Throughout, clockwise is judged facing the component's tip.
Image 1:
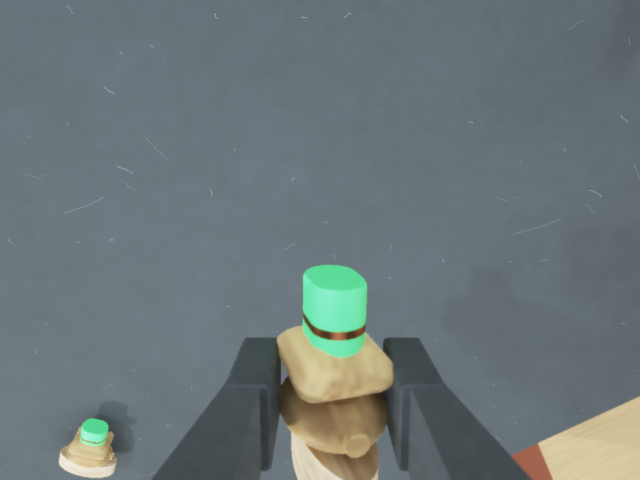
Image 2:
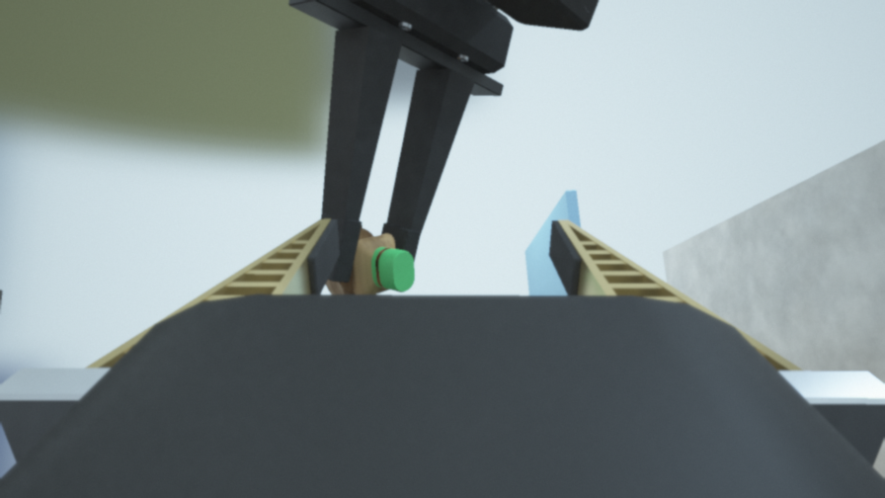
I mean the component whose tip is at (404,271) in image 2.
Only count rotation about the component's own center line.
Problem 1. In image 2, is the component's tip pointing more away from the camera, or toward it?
toward
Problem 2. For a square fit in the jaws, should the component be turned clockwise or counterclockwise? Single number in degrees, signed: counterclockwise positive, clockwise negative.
-17.4
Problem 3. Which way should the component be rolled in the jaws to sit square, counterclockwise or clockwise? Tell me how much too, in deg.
clockwise, 17.4°
